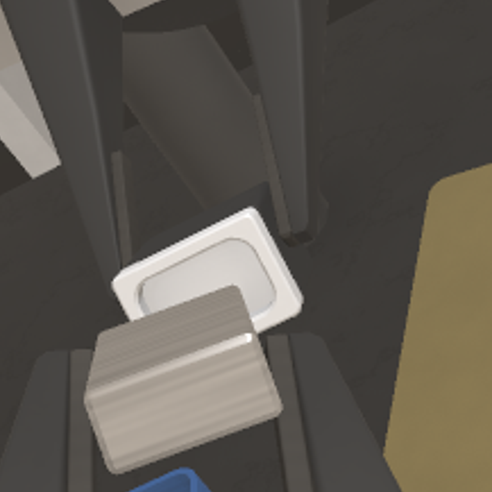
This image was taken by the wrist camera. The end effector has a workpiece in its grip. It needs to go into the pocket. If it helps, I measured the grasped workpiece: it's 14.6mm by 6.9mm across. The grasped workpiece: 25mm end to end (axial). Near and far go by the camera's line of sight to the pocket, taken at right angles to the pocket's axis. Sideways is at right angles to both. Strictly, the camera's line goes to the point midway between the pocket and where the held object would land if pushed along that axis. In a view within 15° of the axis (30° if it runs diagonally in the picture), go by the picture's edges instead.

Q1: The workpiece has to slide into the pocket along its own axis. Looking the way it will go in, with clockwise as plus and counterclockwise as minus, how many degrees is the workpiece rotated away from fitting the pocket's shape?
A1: +8°
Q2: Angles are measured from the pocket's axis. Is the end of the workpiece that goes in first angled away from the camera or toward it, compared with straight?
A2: away
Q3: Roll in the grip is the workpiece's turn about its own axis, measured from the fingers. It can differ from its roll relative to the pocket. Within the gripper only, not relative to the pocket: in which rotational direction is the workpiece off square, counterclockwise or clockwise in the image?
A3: Counterclockwise
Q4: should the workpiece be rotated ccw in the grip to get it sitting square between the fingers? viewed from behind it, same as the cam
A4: no
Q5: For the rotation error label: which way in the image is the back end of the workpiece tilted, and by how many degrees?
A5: Right, 7°
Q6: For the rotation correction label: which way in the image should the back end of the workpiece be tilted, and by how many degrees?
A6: Left, 7°
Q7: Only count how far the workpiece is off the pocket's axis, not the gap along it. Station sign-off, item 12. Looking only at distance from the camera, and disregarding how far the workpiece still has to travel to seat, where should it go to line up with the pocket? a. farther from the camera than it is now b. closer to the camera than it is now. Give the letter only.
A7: a
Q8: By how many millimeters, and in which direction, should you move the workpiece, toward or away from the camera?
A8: 17 mm away from the camera
